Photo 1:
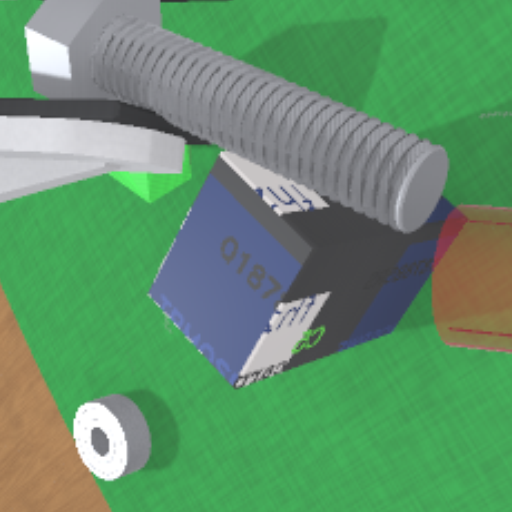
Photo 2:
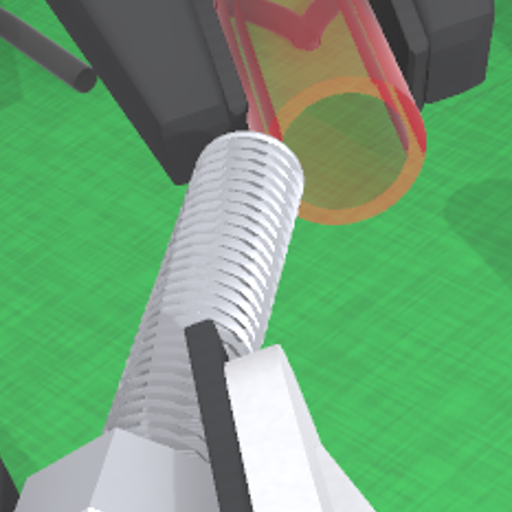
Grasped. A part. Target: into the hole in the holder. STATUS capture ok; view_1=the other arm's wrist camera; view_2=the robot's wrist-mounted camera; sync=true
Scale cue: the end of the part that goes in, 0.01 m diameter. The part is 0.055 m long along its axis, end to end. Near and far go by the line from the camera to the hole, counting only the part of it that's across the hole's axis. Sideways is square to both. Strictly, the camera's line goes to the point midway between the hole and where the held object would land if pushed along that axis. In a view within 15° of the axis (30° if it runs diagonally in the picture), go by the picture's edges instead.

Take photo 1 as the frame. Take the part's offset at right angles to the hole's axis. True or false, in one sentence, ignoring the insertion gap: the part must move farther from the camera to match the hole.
True, it must move farther from the camera.
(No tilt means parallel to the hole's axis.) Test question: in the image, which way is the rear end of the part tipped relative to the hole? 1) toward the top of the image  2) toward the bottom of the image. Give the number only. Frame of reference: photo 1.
1
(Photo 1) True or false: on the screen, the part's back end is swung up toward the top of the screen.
True
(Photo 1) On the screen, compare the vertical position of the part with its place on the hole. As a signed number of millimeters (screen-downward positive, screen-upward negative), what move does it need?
+8.4 mm
